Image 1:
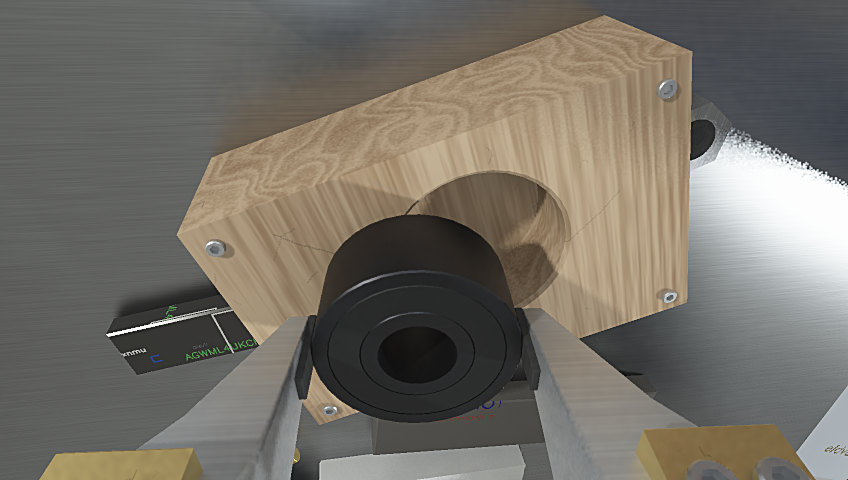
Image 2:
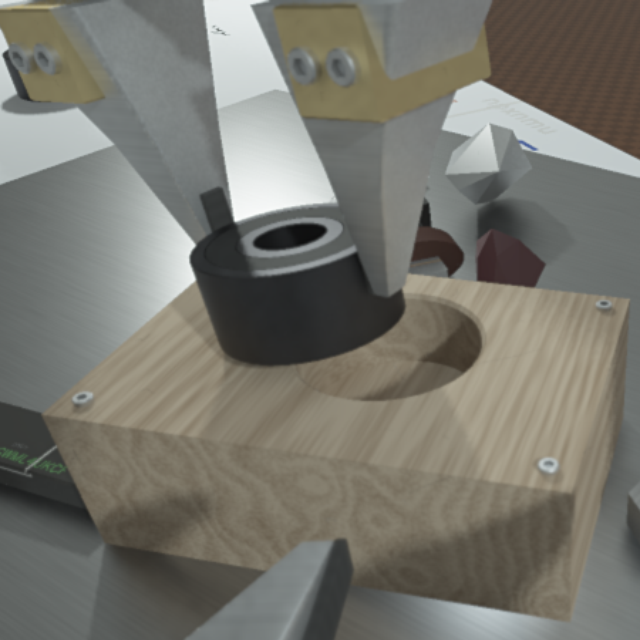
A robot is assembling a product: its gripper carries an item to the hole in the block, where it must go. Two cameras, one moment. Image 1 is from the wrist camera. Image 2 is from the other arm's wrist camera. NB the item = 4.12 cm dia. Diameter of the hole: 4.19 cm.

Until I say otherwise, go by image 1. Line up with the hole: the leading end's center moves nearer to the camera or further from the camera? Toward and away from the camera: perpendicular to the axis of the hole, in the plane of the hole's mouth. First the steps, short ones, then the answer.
Image 1: leading end at [415, 292], hole at [480, 255]
Image 2: leading end at [314, 319], hole at [389, 342]
Let g be the gap along the axis, d the offset away from image 1's camera, and s the offset to the right in image 1
s ≈ -17.0 mm
In image 1 it looks 2.0 mm out along the axis: 0.63 g + 0.77 d + 0.09 s = 2.0
In image 2 it looks 7.2 mm out along the axis: 0.84 g - 0.48 d - 0.25 s = 7.2
Solving: g = 4.2 mm, d = 1.2 mm
Final answer: nearer
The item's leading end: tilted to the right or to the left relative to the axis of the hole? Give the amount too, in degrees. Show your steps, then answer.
Leading end at [415, 292]
10 mm back along its center line: [416, 322]
If it were straight, that would be at [422, 322]
The difference has a component of 5.2 px to the left
At about 4.71 px/mm, that's 5.2 / 4.71 = 1.1 mm
Its tail end leans asin(1.1 / 10) = 6° that way, so its leading end points to the right
Final answer: 6° right
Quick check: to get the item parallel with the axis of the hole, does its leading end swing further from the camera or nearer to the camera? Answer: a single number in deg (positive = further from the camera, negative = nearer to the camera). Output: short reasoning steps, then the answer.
Leading end at [415, 292]
10 mm back along its center line: [416, 322]
If it were straight, that would be at [422, 322]
The difference has a component of 2.0 px nearer to the camera
At about 3.44 px/mm, that's 2.0 / 3.44 = 0.6 mm
Its tail end leans asin(0.6 / 10) = 3° that way, so its leading end points further from the camera
Final answer: -3
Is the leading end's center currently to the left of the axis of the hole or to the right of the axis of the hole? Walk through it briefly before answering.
Leading end at [415, 292], hole at [480, 255]
Gap along the axis ≈ 4.2 mm
Pushed straight in, it lands at [412, 281]
Its miss has a component of 72.5 px to the left
Scale that way ≈ 4.27 px/mm
Offset = 72.5 / 4.27 = 17.0 mm
Final answer: left
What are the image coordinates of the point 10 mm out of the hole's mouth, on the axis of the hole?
[492, 282]
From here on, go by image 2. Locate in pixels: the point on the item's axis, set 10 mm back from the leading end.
[302, 278]
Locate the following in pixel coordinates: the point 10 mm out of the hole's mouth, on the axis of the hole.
[383, 303]
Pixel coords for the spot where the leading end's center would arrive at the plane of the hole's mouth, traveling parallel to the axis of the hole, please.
[317, 334]
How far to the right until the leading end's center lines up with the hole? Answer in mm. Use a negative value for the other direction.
+15.2
